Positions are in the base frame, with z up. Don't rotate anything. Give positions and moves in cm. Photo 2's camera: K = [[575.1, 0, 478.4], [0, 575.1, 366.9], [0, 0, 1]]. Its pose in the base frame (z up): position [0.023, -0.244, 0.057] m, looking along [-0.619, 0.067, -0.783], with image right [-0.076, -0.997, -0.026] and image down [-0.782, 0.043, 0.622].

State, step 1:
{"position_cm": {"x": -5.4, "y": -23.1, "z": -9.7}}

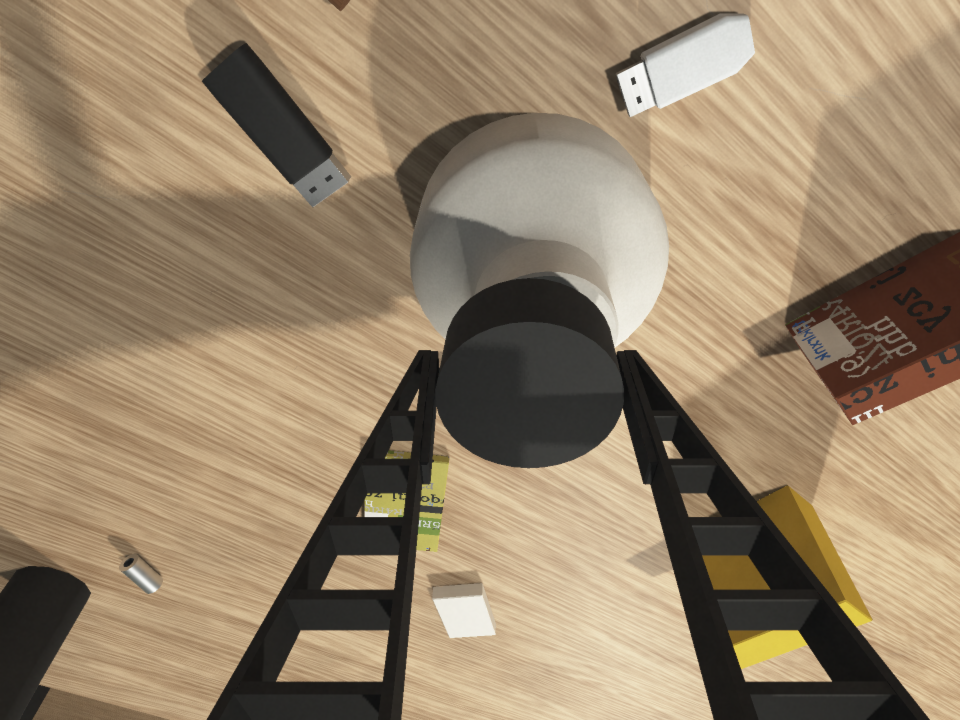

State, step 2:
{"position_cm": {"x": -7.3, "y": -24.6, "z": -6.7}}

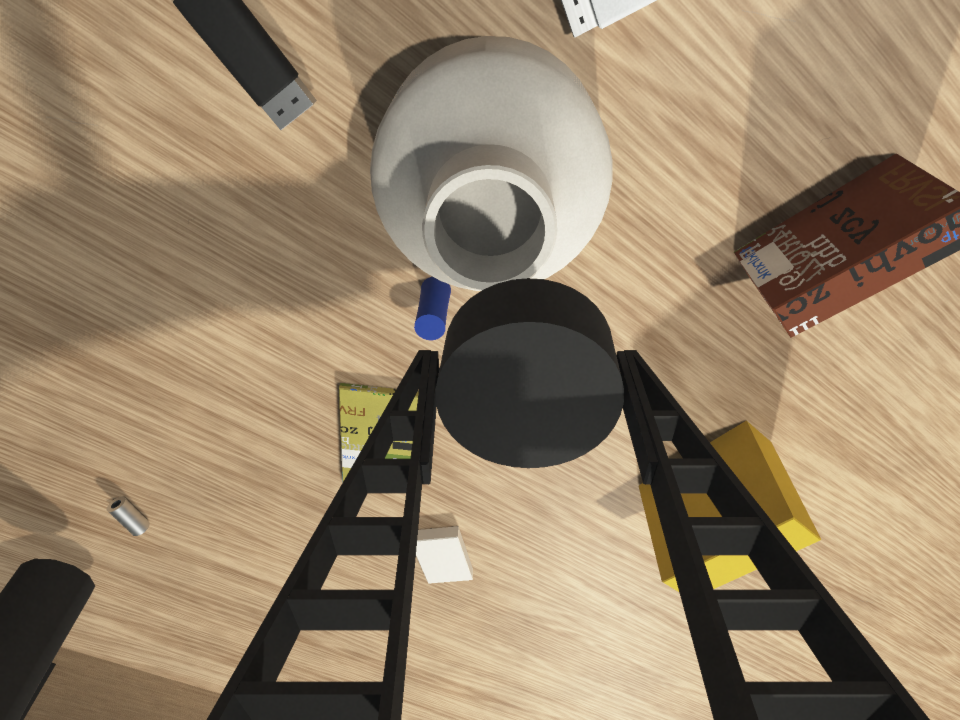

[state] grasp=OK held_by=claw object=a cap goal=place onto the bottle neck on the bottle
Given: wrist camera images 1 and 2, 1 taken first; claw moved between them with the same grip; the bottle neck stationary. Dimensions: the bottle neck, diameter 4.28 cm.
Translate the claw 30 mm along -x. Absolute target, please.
{"x": -10.3, "y": -24.6, "z": -6.7}
